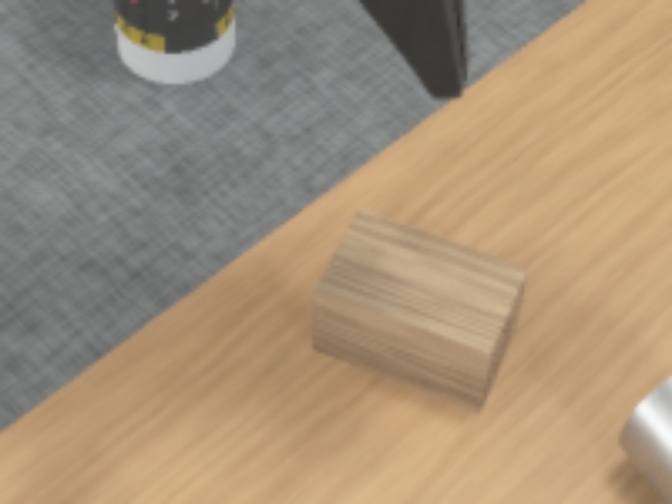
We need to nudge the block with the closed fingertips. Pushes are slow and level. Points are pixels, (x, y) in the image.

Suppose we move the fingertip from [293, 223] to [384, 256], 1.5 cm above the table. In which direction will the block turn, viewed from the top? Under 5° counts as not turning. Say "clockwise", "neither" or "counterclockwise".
clockwise
